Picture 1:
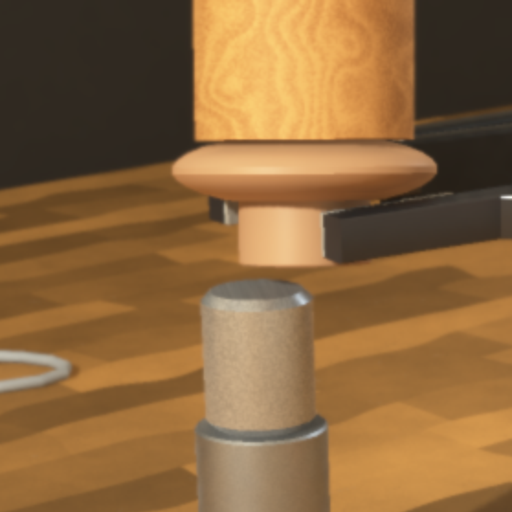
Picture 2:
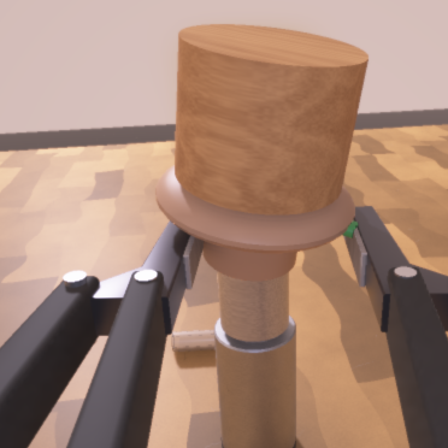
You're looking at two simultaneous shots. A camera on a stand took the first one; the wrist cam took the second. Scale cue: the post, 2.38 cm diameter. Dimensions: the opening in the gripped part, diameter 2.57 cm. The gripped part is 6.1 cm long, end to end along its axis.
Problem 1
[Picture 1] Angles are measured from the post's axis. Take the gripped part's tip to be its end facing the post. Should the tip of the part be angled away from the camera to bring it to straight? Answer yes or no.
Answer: yes

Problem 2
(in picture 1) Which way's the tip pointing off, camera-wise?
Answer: Toward the camera.

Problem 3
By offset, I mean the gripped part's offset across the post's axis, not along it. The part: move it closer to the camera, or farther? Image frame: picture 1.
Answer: Closer

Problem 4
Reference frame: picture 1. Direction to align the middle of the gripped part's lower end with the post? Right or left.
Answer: Left

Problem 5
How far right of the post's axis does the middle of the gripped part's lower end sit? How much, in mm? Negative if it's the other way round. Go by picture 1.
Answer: 10.5
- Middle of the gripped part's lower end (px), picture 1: [305, 263]
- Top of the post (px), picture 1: [256, 289]
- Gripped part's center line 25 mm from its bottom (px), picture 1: [304, 145]
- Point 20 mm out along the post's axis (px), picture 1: [253, 196]
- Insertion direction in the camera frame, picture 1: [0.03, 0.96, 0.29]
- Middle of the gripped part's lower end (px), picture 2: [249, 254]
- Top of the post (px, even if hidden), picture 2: [252, 249]
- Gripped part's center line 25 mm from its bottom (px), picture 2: [258, 178]
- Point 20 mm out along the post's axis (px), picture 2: [250, 191]
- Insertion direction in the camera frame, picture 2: [0.02, 0.91, 0.41]
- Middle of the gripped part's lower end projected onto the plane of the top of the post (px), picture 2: [250, 266]
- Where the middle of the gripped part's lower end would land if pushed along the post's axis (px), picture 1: [305, 282]

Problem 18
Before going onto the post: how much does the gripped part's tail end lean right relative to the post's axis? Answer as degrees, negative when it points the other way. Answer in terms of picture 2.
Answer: 7.5

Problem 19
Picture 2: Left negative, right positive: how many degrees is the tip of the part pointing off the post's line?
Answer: -7.5°
